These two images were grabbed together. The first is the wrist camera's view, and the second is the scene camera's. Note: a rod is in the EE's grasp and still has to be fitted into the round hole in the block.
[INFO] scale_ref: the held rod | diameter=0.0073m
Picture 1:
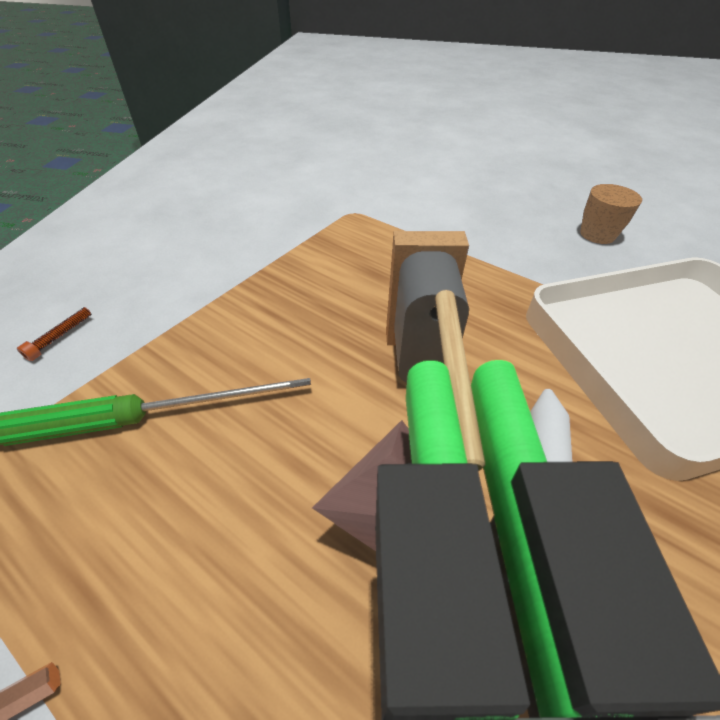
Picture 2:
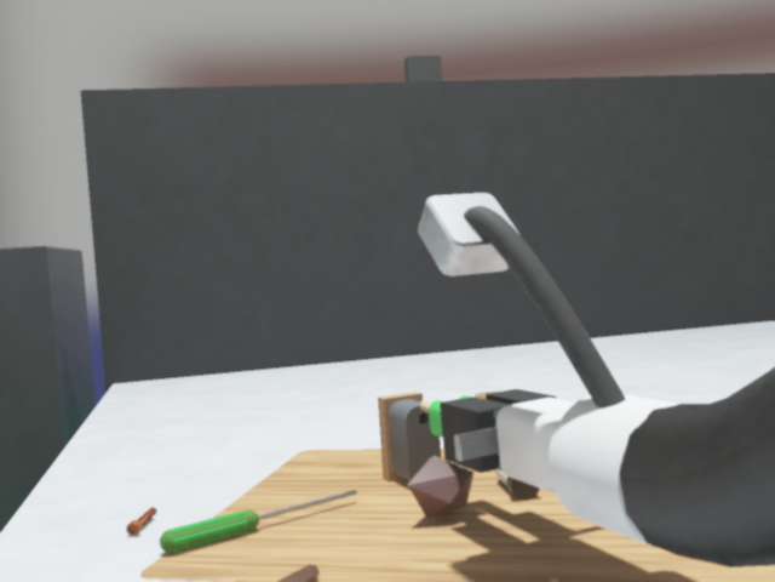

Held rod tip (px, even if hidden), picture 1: (444, 296)
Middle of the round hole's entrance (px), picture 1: (439, 313)
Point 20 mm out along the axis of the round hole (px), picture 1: (446, 348)
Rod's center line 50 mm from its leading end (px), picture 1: (461, 400)
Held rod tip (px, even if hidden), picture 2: (424, 405)
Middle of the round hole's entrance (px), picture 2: (423, 418)
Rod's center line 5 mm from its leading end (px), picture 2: (427, 406)
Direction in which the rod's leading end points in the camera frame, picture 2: [-0.38, -0.04, 0.93]
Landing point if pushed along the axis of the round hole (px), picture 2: (423, 405)
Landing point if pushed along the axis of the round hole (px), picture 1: (444, 294)

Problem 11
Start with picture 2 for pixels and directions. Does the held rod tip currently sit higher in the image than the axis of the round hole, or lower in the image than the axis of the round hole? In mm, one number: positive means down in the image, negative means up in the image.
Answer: -9

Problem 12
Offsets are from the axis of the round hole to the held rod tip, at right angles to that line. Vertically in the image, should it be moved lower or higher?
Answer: Lower

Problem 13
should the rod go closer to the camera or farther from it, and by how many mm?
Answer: farther from the camera, 4 mm

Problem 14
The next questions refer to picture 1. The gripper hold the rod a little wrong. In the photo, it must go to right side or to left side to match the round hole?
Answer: Left side
